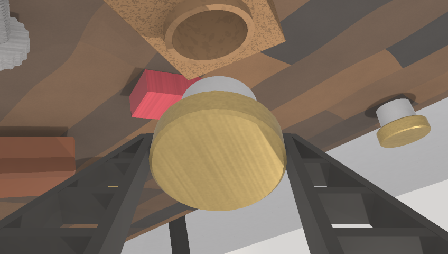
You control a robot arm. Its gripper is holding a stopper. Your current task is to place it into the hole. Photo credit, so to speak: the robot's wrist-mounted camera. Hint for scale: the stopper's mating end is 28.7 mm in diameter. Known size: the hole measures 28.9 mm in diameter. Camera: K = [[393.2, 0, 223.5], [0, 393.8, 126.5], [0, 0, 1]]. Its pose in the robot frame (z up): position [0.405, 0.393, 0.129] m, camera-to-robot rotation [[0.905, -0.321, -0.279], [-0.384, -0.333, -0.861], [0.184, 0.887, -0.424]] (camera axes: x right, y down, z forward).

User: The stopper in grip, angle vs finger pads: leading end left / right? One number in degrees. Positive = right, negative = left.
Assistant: 0.0

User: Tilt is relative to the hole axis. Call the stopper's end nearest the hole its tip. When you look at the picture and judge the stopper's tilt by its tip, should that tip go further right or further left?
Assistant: The tip should go further left.

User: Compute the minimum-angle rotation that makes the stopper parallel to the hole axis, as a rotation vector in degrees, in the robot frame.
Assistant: [29, -2, 0]

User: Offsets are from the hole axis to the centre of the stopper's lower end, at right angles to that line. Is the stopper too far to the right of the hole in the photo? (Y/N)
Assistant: N

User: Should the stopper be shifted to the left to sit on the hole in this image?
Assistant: No

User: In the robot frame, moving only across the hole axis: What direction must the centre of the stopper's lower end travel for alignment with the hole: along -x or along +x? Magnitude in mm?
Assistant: 2.8 mm +x

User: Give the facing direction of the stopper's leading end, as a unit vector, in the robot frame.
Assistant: [-0.03, -0.48, -0.88]

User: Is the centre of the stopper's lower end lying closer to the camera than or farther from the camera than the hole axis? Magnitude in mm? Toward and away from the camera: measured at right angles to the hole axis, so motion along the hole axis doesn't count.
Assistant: 2.0 mm farther

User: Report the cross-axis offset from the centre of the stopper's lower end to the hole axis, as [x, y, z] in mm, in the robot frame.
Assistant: [2.8, 1.2, 0.0]

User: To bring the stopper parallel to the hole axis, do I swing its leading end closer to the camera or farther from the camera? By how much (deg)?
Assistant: 27.9° closer

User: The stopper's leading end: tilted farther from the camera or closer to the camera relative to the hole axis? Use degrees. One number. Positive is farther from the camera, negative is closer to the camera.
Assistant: 27.9

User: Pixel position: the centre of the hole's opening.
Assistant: (210, 37)

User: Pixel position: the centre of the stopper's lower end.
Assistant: (218, 110)

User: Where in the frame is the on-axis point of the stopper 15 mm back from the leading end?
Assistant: (218, 137)

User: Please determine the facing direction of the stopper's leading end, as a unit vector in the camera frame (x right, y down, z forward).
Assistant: [0.00, -0.61, 0.79]

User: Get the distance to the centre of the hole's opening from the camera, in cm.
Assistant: 15.2 cm

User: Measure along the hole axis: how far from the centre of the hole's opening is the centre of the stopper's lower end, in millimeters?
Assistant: 29.9 mm

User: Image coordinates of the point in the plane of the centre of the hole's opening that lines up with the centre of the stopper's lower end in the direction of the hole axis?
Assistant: (204, 41)
